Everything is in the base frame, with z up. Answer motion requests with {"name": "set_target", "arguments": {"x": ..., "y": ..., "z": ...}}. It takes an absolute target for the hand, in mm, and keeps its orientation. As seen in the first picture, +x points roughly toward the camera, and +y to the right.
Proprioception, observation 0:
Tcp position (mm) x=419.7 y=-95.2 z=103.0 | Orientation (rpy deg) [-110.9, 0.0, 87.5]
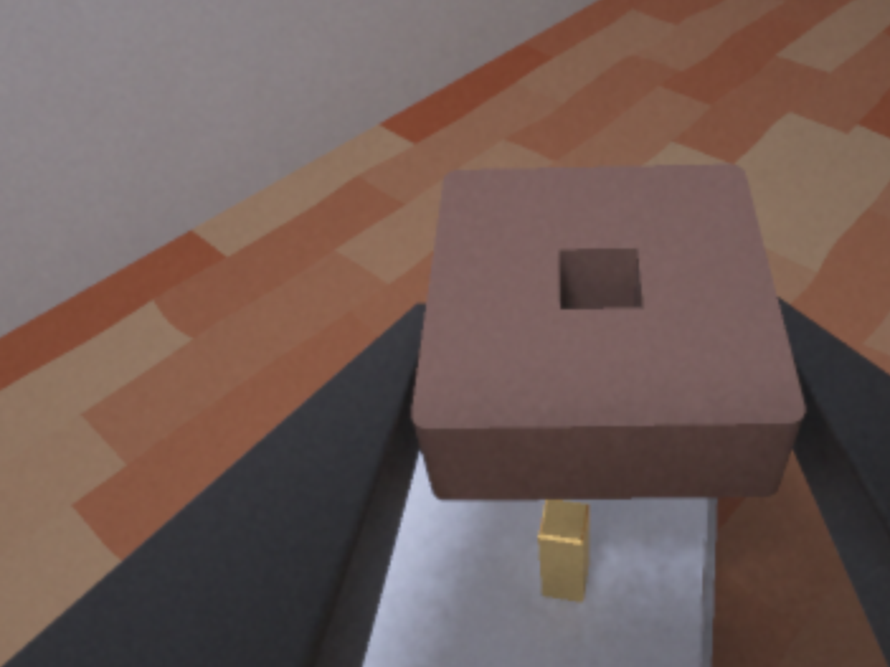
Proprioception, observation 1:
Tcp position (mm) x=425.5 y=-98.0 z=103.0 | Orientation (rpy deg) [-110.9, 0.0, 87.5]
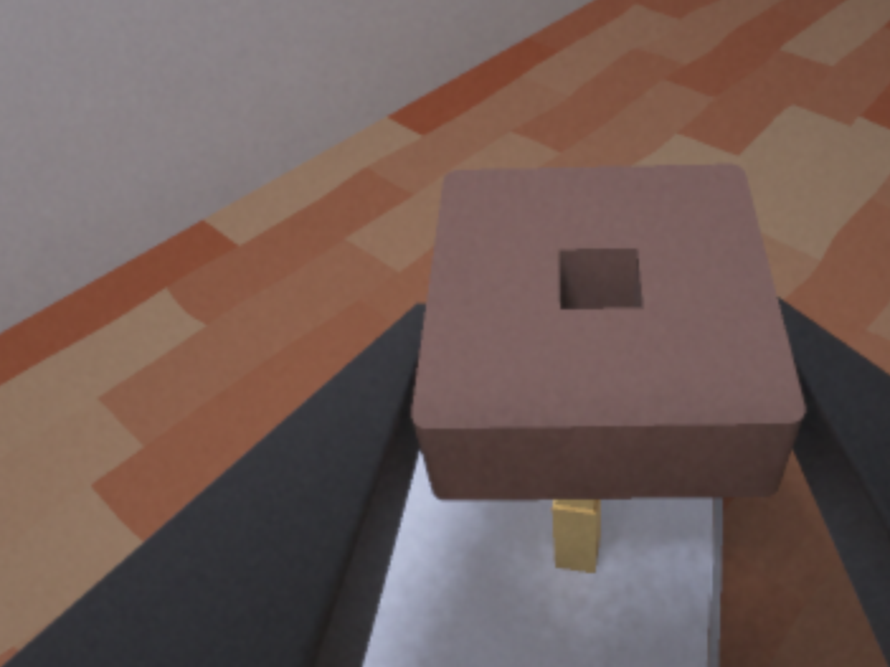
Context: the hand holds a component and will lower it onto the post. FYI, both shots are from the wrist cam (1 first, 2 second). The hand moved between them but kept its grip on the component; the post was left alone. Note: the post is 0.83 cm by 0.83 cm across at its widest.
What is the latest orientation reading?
[-110.9, 0.0, 87.5]
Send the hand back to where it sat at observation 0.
{"name": "set_target", "arguments": {"x": 419.7, "y": -95.2, "z": 103.0}}
